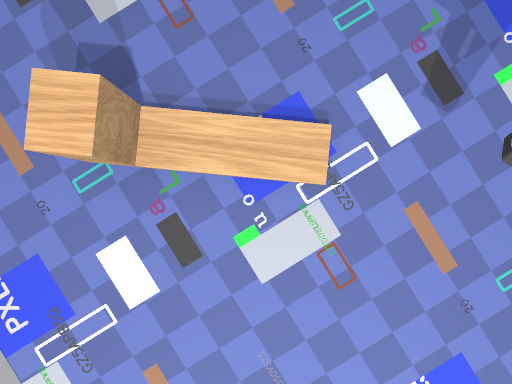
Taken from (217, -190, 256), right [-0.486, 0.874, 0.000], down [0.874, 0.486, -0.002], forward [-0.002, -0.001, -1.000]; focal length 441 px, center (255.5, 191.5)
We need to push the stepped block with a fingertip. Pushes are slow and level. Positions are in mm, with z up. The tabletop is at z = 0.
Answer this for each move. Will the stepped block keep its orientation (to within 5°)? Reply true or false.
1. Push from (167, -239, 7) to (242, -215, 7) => false
